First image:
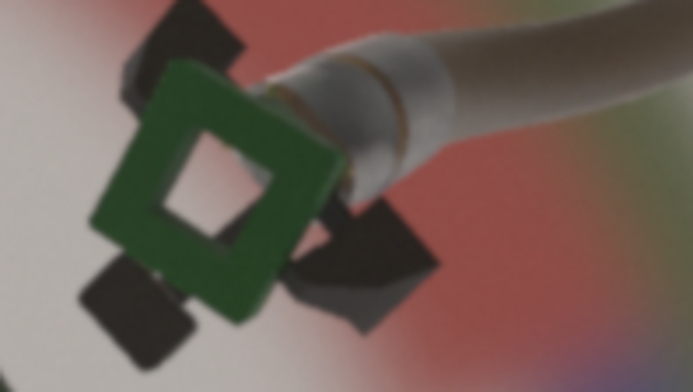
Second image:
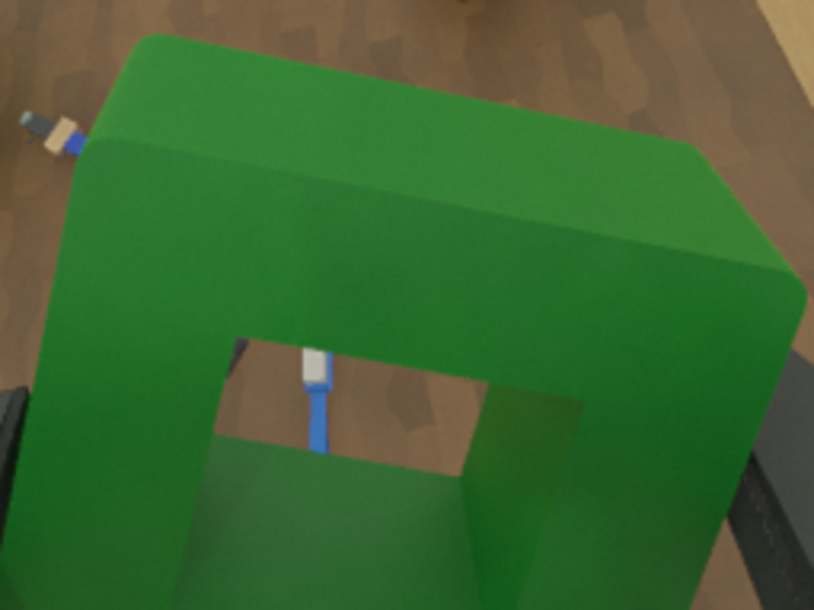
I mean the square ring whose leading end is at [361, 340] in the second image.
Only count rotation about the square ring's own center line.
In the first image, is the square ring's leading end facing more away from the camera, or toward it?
toward
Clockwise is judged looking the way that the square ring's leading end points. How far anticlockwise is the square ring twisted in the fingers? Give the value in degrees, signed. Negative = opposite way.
-16
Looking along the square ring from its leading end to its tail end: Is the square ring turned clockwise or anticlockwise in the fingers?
anticlockwise
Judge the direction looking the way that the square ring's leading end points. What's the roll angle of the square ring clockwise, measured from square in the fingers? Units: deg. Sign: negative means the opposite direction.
16
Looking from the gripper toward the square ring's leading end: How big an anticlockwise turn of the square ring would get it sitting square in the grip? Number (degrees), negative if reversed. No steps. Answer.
16
